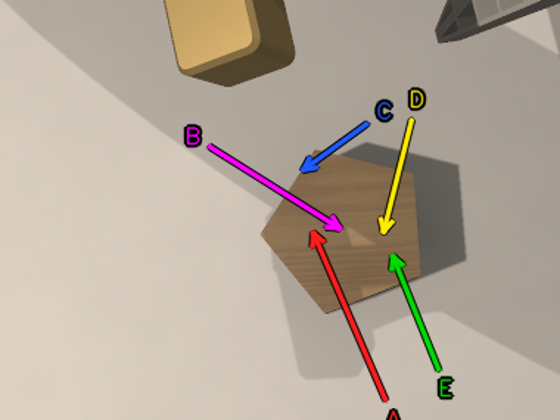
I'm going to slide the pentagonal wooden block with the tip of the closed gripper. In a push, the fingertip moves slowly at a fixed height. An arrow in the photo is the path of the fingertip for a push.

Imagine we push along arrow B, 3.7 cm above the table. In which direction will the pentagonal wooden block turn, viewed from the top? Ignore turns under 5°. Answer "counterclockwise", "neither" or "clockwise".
neither

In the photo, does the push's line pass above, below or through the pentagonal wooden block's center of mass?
Through it

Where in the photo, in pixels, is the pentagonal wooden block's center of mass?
[347, 232]

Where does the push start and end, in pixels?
From [209, 146] to [339, 228]
